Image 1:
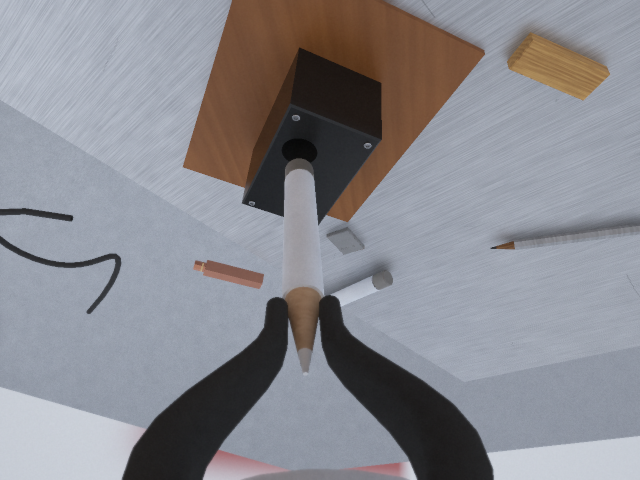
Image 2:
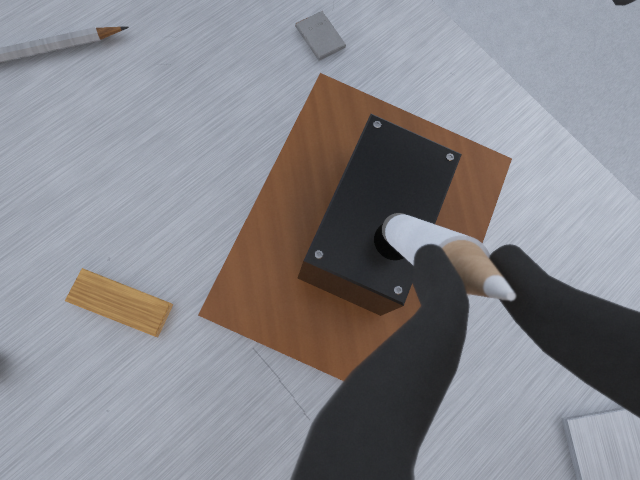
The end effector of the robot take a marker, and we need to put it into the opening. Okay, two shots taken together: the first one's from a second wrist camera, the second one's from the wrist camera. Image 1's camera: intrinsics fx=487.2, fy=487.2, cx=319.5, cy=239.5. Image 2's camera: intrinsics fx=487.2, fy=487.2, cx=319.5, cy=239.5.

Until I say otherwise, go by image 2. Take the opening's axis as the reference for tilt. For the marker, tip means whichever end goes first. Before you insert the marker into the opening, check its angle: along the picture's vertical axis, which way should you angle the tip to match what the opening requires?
Down
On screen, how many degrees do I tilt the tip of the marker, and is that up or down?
21°, down
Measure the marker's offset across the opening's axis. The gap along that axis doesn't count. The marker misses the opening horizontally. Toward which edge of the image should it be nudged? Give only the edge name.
right
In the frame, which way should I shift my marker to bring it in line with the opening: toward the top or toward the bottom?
bottom
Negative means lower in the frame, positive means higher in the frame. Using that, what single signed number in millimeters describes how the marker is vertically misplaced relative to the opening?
+2.3 mm
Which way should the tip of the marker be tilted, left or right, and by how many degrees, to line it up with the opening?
Left, 6 degrees
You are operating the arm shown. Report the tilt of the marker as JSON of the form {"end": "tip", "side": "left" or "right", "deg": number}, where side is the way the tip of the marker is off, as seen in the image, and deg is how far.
{"end": "tip", "side": "right", "deg": 6}
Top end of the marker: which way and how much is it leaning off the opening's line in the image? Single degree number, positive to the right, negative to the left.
-6°
